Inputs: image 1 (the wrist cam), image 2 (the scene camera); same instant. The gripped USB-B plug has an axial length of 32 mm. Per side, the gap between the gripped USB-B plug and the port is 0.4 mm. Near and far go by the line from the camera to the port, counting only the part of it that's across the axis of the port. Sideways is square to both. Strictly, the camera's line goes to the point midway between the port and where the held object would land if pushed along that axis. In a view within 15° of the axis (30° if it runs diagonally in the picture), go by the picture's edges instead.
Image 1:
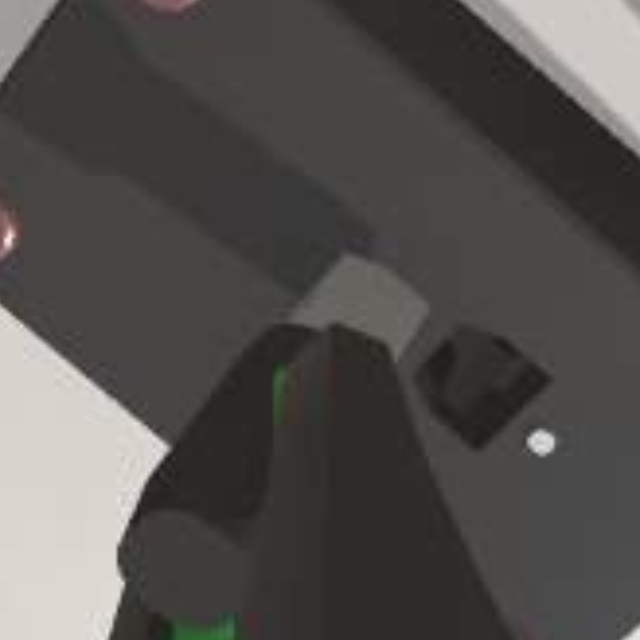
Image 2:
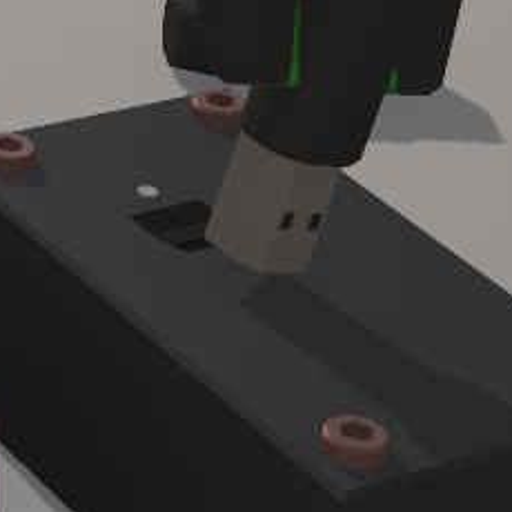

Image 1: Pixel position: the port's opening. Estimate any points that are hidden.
x=475, y=383
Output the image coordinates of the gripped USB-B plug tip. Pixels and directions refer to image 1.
x=364, y=303
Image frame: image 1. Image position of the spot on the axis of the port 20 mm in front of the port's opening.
x=428, y=501
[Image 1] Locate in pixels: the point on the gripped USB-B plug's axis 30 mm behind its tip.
x=199, y=550
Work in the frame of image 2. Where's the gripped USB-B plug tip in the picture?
x=257, y=257
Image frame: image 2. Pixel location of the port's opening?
x=188, y=226
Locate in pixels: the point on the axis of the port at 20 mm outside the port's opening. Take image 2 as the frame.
x=217, y=44
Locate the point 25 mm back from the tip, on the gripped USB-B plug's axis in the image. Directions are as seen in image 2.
x=343, y=17
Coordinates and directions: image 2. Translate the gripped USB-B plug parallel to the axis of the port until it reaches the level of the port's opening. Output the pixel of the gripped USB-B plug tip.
x=253, y=279
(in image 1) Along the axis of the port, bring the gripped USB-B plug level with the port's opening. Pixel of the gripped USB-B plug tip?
x=371, y=292
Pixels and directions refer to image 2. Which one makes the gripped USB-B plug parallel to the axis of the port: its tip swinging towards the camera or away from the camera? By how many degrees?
away, 10°
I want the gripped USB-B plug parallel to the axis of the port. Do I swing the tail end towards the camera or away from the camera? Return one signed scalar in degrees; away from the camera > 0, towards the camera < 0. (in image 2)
-10
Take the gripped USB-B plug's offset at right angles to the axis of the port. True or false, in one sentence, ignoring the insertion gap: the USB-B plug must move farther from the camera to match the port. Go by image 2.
True, it must move farther from the camera.
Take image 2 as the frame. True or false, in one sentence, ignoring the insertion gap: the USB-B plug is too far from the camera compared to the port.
False, it is not too far from the camera.
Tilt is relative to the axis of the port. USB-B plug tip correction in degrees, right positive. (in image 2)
10
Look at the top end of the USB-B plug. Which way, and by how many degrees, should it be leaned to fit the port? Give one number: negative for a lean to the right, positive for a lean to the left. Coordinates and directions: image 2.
+10°
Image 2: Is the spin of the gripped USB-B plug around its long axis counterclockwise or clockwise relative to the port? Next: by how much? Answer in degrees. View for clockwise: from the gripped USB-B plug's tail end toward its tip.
0°
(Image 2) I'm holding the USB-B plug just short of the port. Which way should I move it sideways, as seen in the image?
Left.
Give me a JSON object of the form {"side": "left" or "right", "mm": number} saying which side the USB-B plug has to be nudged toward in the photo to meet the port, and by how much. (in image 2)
{"side": "left", "mm": 6.9}
